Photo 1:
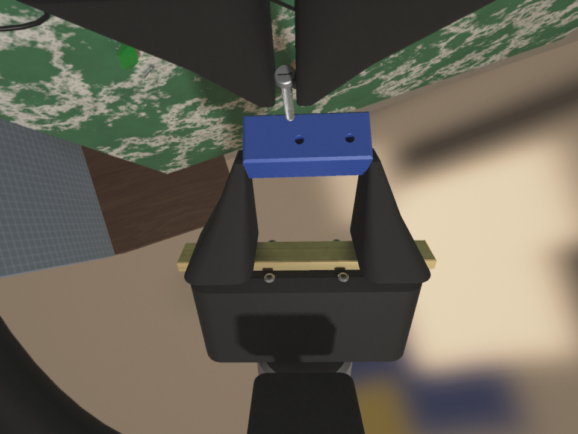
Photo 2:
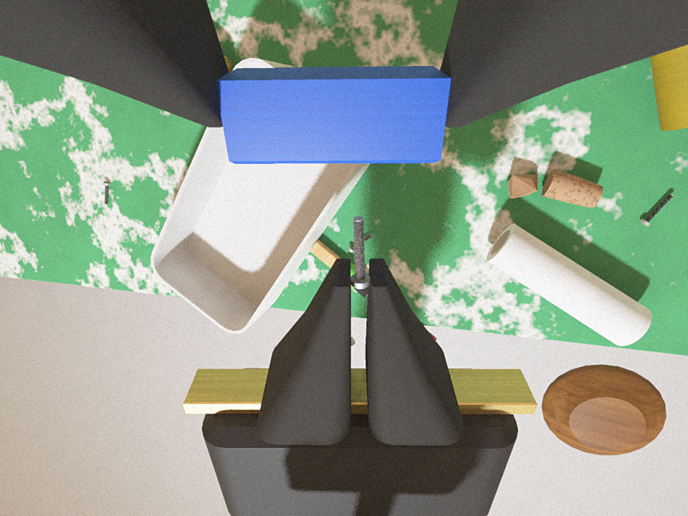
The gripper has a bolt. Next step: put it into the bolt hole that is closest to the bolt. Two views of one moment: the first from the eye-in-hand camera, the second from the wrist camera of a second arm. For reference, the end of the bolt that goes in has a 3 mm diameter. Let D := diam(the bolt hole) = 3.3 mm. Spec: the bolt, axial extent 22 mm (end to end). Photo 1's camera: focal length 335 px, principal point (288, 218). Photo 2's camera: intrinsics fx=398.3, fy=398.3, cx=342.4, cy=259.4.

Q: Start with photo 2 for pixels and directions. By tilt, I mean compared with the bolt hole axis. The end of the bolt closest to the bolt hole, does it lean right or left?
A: It leans left.
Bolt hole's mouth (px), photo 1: (299, 139)
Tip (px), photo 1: (290, 117)
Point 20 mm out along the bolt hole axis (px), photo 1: (299, 111)
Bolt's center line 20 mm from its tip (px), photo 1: (285, 77)
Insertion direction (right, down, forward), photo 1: [0.03, 0.22, 0.98]
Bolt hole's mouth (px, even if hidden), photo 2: (346, 153)
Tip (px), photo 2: (358, 218)
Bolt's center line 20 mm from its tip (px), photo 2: (360, 279)
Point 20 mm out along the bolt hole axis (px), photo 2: (347, 226)
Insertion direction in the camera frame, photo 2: [-0.01, -0.84, -0.54]
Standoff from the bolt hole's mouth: 1.7 cm
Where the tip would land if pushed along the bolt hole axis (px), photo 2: (359, 154)
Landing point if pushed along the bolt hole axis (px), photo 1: (291, 141)
